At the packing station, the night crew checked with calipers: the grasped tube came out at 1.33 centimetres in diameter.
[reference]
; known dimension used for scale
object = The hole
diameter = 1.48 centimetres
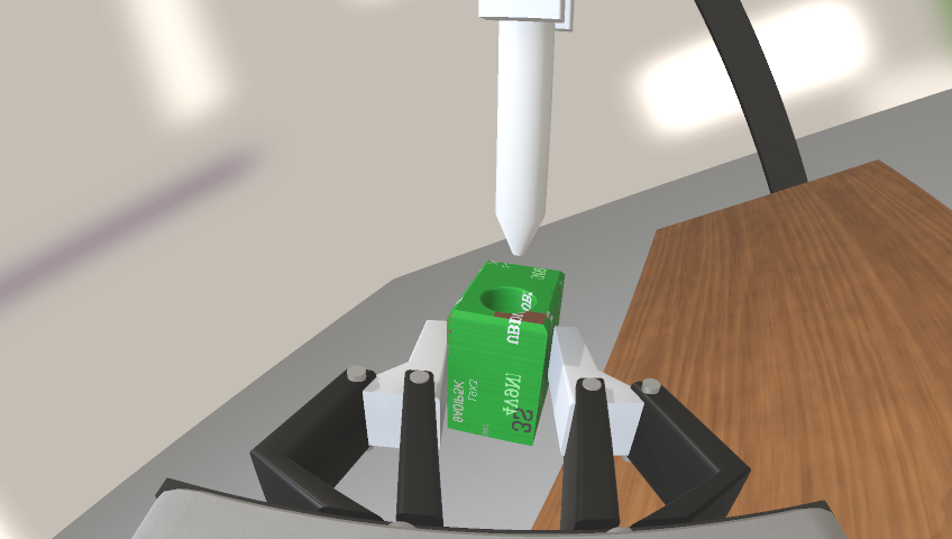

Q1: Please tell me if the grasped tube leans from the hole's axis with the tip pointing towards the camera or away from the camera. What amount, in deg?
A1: 5° away
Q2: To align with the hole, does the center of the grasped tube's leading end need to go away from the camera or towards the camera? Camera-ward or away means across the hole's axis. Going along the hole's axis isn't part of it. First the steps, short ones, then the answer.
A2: Tip at (518, 253), hole at (508, 299)
Gap along the axis ≈ 11.0 mm
Pushed straight in, it lands at (515, 288)
Its miss has a component of 11.3 px away from the camera
Scale that way ≈ 1.61 px/mm
Offset = 11.3 / 1.61 = 7.0 mm
So: Towards
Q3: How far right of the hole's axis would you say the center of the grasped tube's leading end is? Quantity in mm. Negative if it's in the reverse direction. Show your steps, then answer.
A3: Tip at (518, 253), hole at (508, 299)
Gap along the axis ≈ 11.0 mm
Pushed straight in, it lands at (515, 288)
Its miss has a component of 6.4 px right
Scale that way ≈ 3.56 px/mm
Offset = 6.4 / 3.56 = 1.8 mm
So: 1.8
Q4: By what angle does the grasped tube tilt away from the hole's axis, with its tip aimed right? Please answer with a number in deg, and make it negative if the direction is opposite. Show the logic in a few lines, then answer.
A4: Tip at (518, 253)
50 mm back along its center line: (525, 69)
If it were straight, that would be at (529, 69)
The difference has a component of 3.8 px left
At about 4.07 px/mm, that's 3.8 / 4.07 = 0.9 mm
Its tail end leans asin(0.9 / 50) = 1° that way, so its tip points right
So: 1
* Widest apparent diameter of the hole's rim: 54 px
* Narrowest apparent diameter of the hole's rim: 25 px
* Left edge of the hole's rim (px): (481, 297)
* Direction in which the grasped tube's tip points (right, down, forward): [0.00, 0.87, 0.49]
